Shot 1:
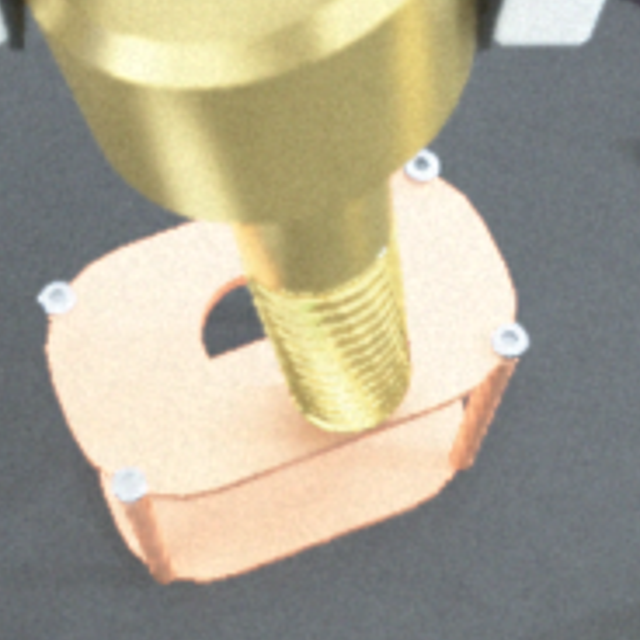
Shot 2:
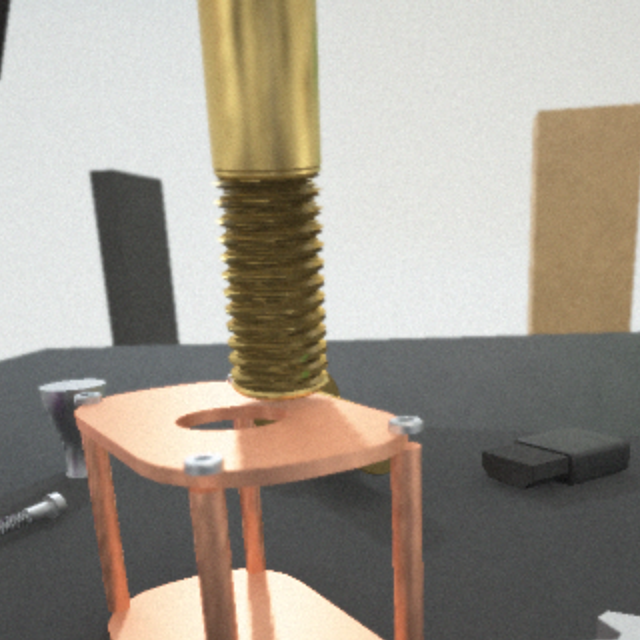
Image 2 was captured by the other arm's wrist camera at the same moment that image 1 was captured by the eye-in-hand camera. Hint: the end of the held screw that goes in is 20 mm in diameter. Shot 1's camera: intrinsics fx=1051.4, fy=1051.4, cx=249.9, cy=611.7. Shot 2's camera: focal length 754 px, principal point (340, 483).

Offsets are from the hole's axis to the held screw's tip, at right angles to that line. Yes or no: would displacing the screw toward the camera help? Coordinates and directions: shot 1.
No

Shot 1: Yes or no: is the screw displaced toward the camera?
Yes

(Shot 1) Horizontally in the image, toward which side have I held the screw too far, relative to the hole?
The right.

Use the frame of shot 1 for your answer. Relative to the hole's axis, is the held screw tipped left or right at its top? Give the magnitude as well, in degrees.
left, 9 degrees

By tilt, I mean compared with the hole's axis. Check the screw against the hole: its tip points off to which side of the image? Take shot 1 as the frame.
Right

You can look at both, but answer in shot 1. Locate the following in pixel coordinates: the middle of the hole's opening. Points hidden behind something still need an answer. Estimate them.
(262, 327)

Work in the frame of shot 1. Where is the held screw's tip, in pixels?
(350, 377)

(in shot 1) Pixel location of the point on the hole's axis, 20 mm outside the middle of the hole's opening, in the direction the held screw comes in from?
(259, 257)

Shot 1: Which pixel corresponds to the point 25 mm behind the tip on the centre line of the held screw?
(330, 292)

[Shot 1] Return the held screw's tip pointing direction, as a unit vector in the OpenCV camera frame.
[0.20, 0.25, 0.95]

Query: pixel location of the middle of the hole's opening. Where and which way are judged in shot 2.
(232, 417)

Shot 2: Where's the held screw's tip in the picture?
(280, 384)

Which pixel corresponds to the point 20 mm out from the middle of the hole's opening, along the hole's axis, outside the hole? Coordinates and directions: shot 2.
(222, 305)

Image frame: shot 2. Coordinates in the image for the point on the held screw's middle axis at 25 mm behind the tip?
(272, 257)

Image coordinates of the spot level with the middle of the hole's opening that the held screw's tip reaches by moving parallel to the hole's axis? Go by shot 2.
(281, 399)

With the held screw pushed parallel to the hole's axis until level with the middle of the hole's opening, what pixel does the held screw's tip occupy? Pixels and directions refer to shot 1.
(349, 385)
